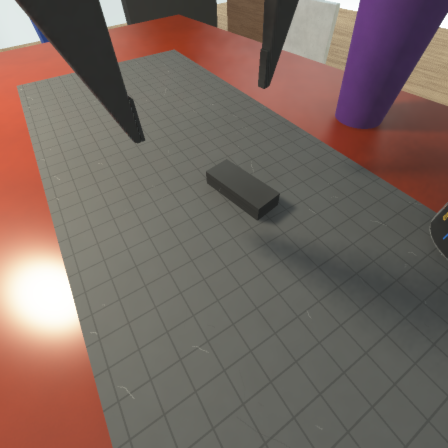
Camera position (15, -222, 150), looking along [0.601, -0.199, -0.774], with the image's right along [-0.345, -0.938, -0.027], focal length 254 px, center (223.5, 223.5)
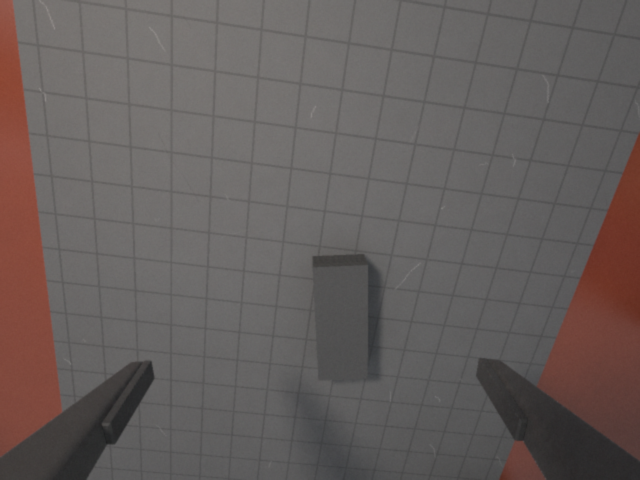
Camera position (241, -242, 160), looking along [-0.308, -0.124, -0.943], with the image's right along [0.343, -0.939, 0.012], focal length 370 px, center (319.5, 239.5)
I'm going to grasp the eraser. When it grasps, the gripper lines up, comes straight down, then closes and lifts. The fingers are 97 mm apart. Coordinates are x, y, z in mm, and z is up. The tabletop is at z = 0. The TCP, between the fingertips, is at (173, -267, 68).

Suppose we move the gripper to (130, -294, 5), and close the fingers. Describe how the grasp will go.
It's held firmly, and lifts cleanly.

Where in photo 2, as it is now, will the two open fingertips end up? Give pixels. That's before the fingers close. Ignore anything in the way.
(242, 366) and (434, 364)

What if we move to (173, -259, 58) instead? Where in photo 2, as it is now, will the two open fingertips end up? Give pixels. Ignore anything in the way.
(143, 342) and (443, 340)

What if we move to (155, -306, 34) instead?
(272, 374) and (506, 373)
